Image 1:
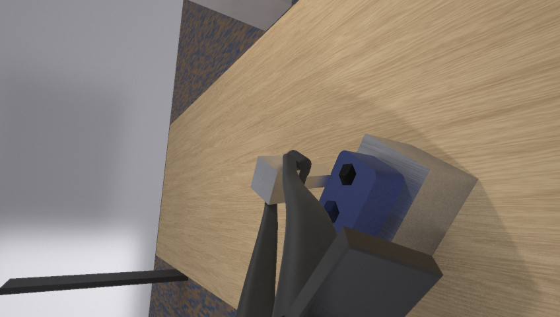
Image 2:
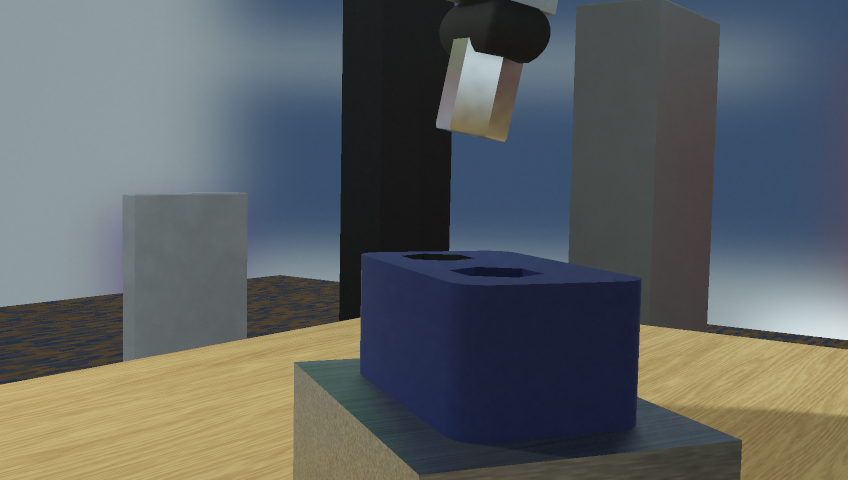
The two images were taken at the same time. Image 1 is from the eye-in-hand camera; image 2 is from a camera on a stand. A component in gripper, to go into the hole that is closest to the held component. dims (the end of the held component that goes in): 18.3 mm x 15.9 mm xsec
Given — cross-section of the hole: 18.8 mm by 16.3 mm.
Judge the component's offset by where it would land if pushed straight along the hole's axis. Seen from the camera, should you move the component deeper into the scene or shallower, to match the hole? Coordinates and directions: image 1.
Deeper

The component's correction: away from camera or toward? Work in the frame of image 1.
Away from the camera.

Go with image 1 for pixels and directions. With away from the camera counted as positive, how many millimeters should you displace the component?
7.5 mm

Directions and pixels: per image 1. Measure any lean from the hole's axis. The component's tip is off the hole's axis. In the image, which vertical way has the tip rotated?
Up

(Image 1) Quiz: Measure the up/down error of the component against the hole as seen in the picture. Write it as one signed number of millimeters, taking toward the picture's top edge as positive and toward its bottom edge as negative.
-3.3 mm

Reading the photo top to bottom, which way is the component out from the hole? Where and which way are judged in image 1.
Toward the bottom

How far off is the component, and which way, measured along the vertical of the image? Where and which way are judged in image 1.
3.3 mm toward the bottom

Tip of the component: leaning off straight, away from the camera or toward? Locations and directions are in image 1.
Away

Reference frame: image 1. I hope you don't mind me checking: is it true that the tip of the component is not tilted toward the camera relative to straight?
Yes

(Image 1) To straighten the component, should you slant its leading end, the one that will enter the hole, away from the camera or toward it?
toward
